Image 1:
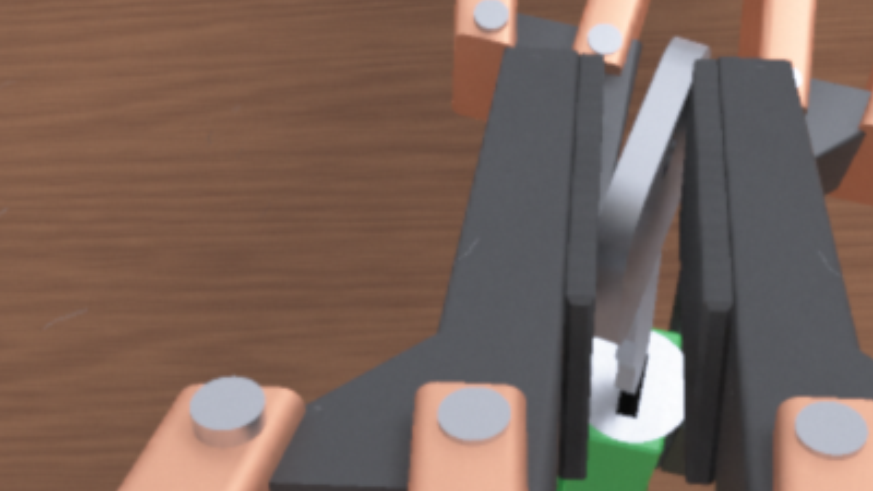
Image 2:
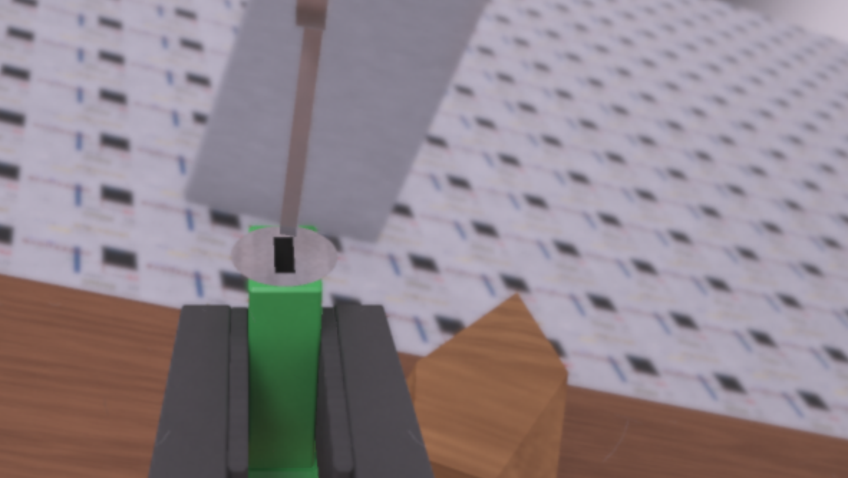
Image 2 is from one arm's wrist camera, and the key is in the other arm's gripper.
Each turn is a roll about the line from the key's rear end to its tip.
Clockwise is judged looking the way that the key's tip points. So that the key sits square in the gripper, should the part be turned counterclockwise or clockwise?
Counterclockwise
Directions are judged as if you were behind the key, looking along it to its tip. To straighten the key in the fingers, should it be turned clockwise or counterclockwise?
Counterclockwise
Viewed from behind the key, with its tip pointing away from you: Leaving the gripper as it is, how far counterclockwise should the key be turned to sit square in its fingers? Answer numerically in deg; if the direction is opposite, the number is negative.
18
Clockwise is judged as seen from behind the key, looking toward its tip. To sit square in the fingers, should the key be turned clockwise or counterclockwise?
Counterclockwise
